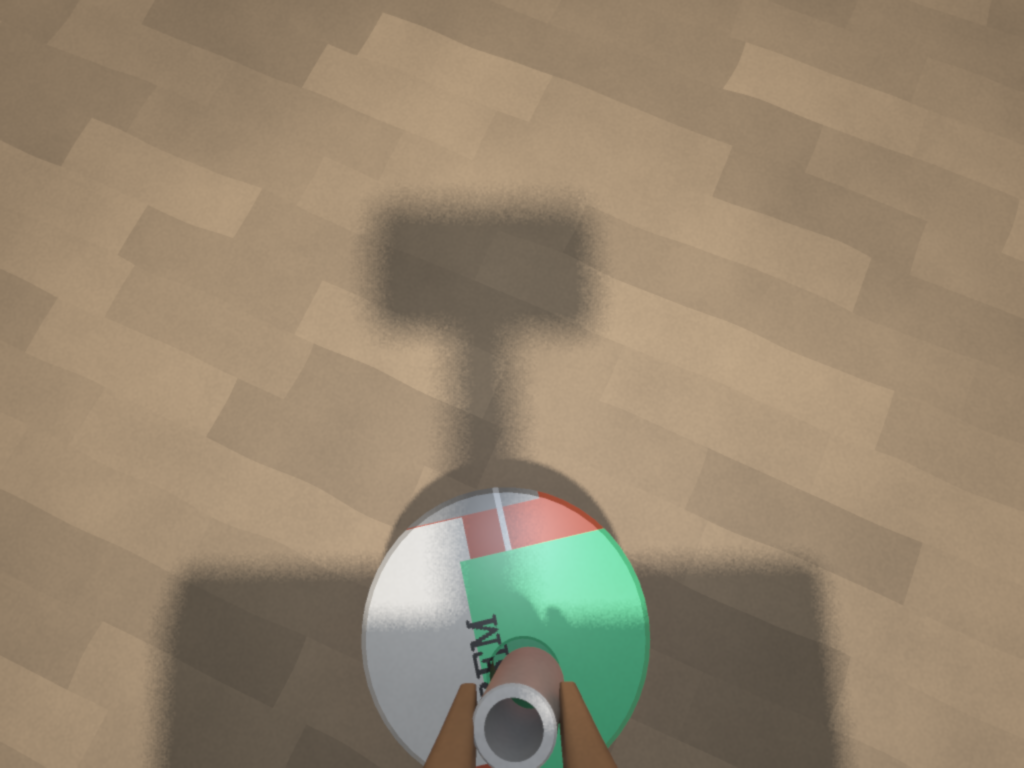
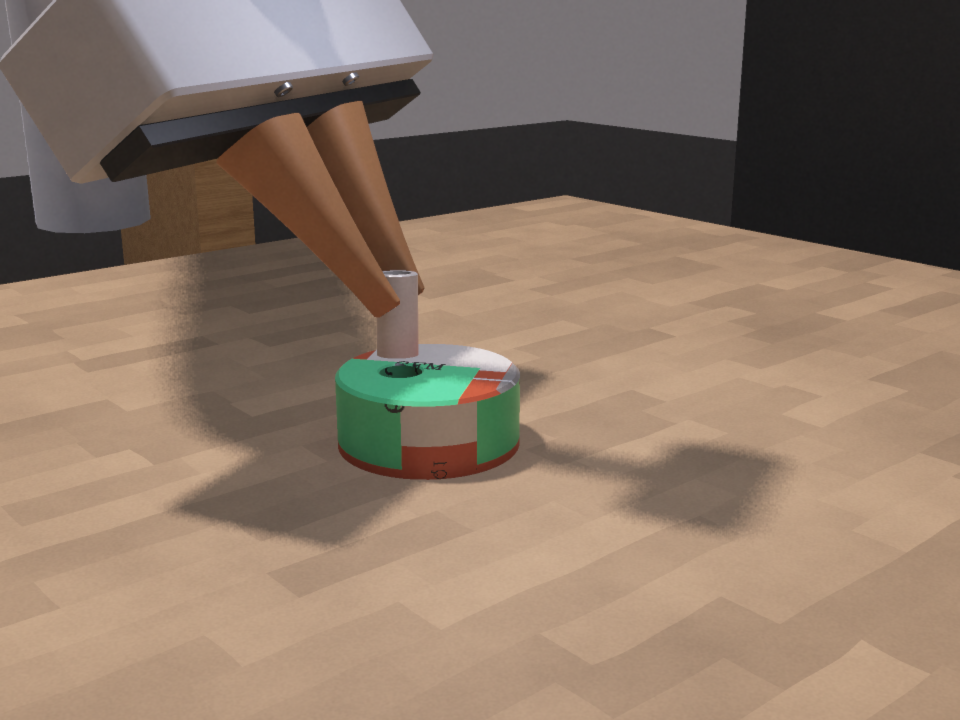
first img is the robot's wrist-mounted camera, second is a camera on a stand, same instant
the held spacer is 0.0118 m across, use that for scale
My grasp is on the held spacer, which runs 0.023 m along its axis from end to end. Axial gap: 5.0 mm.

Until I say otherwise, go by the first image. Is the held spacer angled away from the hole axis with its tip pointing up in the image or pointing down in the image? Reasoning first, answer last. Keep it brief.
Tip at (529, 683)
20 mm back along its center line: (516, 721)
If it were straight, that would be at (531, 714)
The difference has a component of 7.8 px down in the image
At about 7.69 px/mm, that's 7.8 / 7.69 = 1.0 mm
Its tail end leans asin(1.0 / 20) = 3° that way, so its tip points up in the image
So: Up
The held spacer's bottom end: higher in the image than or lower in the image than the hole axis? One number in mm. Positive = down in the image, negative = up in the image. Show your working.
Tip at (529, 683), hole at (523, 675)
Gap along the axis ≈ 5.0 mm
Pushed straight in, it lands at (529, 676)
Its miss has a component of 1.3 px down in the image
Scale that way ≈ 6.01 px/mm
Offset = 1.3 / 6.01 = 0.2 mm
So: 0.2
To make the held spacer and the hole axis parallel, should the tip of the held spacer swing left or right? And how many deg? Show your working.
Tip at (529, 683)
20 mm back along its center line: (516, 721)
If it were straight, that would be at (531, 714)
The difference has a component of 15.2 px left
At about 7.07 px/mm, that's 15.2 / 7.07 = 2.1 mm
Its tail end leans asin(2.1 / 20) = 6° that way, so its tip points right
So: Left, 6°
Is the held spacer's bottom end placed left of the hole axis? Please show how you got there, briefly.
Tip at (529, 683), hole at (523, 675)
Gap along the axis ≈ 5.0 mm
Pushed straight in, it lands at (529, 676)
Its miss has a component of 5.6 px right
Scale that way ≈ 5.6 px/mm
Offset = 5.6 / 5.6 = 1.0 mm
So: No
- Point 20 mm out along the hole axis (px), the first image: (524, 703)
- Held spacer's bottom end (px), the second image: (397, 354)
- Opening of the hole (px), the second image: (400, 370)
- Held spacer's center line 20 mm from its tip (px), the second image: (396, 284)
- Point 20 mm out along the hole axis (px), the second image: (399, 302)
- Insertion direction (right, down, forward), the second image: [0.00, 0.95, 0.32]
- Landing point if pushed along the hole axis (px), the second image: (398, 371)
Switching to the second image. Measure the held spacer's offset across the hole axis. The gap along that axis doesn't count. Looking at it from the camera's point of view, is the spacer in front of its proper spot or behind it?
front
